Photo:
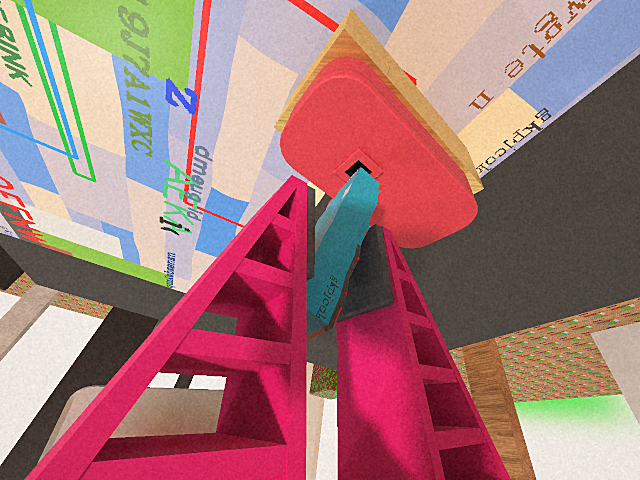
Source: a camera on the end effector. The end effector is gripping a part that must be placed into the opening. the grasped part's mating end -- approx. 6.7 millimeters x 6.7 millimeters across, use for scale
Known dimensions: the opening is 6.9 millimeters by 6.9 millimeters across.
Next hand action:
Swing the part's tail end 10° to the right and 11° away from the viewer, pivoting on its leading end. Turn it 7° clockwise, as seen from its tail end. Move the part 1.1 mm to the left and 4.4 mm away from the viewer. Then push it straight in.

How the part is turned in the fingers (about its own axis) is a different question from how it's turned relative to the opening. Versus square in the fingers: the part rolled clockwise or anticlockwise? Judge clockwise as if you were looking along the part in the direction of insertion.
Anticlockwise

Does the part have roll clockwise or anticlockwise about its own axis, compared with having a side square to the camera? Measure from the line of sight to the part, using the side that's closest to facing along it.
Clockwise
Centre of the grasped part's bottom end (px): [360, 181]
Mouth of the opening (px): [358, 172]
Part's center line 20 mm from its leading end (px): [345, 213]
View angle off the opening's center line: 35°
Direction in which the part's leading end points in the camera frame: [0.33, -0.60, 0.73]
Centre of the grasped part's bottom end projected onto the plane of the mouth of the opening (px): [362, 161]
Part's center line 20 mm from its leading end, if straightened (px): [358, 225]
